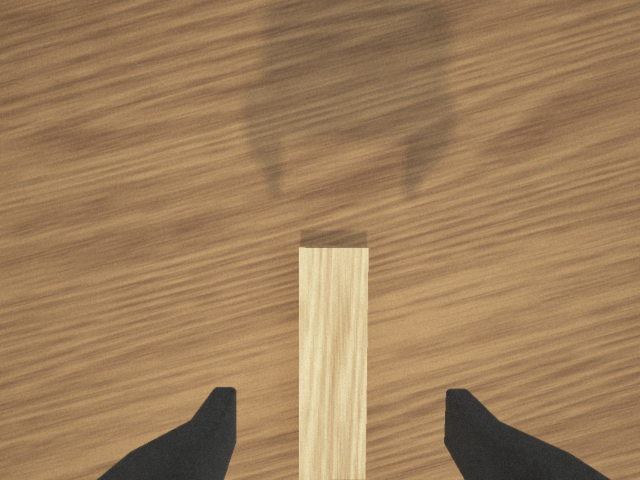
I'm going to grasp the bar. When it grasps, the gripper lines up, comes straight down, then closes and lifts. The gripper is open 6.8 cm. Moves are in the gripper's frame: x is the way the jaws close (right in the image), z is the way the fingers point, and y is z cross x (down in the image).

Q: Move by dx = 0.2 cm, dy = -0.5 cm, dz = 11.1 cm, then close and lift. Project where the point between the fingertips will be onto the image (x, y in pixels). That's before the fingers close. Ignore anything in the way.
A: (332, 315)

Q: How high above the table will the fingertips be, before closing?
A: 2.2 cm

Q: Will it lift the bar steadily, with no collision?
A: No

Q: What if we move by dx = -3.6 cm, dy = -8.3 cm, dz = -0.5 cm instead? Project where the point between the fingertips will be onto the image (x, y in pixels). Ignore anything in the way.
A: (226, 157)
